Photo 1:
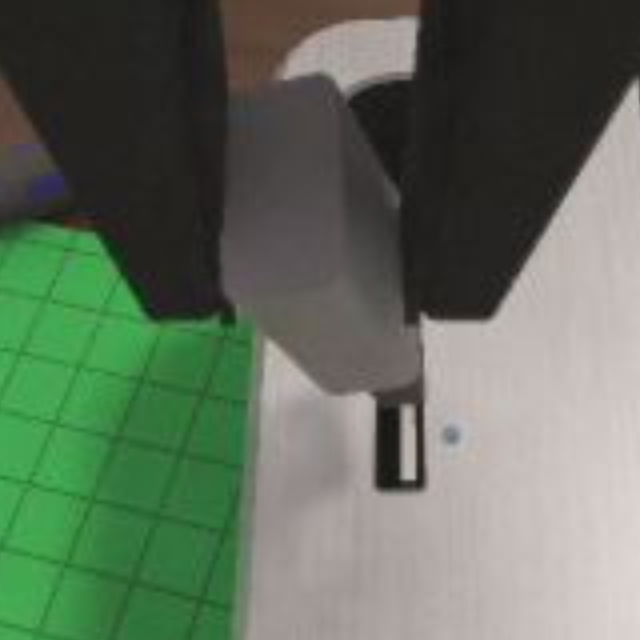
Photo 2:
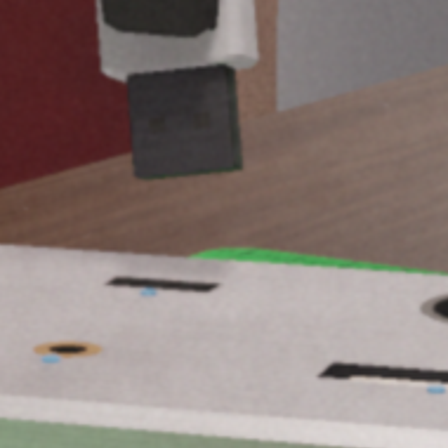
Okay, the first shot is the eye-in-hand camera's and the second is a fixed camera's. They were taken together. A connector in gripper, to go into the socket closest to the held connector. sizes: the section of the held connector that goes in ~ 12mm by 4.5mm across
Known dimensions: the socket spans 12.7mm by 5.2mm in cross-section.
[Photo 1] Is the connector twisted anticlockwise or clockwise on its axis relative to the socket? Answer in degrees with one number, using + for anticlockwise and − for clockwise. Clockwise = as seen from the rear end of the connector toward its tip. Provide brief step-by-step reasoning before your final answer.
Across its tip, its midline runs from (378, 352) to (423, 345)
Matched to the socket, that would run from (378, 351) to (423, 346)
So it's rolled about 2° anticlockwise
Answer: +2
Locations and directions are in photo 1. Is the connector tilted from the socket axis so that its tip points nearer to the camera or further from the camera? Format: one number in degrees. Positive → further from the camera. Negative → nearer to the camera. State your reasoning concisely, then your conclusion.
Tip at (401, 348)
30 mm back along its center line: (297, 208)
If it were straight, that would be at (400, 142)
The difference has a component of 52.1 px nearer to the camera
At about 10.88 px/mm, that's 52.1 / 10.88 = 4.8 mm
Its rear end leans asin(4.8 / 30) = 9° that way, so its tip points further from the camera
Answer: +9
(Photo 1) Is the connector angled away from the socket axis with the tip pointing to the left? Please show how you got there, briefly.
Tip at (401, 348)
30 mm back along its center line: (297, 208)
If it were straight, that would be at (400, 142)
The difference has a component of 102.8 px to the left
At about 13.74 px/mm, that's 102.8 / 13.74 = 7.5 mm
Its rear end leans asin(7.5 / 30) = 14° that way, so its tip points to the right
Answer: No
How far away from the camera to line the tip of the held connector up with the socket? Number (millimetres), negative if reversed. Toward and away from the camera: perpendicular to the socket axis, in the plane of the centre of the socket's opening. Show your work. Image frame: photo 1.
Photo 1: tip at (401, 348), socket at (400, 435)
Photo 2: tip at (188, 174), socket at (162, 284)
Let g be the gap along the axis, d the offset away from photo 1's camera, and s the offset to the right in photo 1
s ≈ 0.1 mm
In photo 1 it looks 8.5 mm out along the axis: 0.43 g + 0.9 d = 8.5
In photo 2 it looks 12.7 mm out along the axis: 0.98 g - 0.06 d - 0.21 s = 12.7
Solving: g = 13.2 mm, d = 3.2 mm
Answer: -3.2
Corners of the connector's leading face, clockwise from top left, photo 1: (375, 296), (419, 289), (427, 404), (382, 410)
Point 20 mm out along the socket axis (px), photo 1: (399, 340)
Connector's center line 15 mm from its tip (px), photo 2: (178, 44)
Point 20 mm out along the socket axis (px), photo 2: (163, 114)
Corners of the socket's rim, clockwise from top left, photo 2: (103, 285), (117, 276), (221, 283), (208, 293)
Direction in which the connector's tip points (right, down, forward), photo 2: [0.08, 0.99, -0.10]
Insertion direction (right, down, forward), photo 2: [-0.01, 0.98, 0.18]
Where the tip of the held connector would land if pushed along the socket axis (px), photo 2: (187, 286)
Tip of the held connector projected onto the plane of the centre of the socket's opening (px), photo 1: (401, 410)
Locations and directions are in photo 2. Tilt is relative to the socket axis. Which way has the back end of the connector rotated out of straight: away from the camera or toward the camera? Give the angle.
Away from the camera, 17°
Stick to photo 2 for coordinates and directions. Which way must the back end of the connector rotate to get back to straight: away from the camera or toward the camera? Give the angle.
Toward the camera, 17°
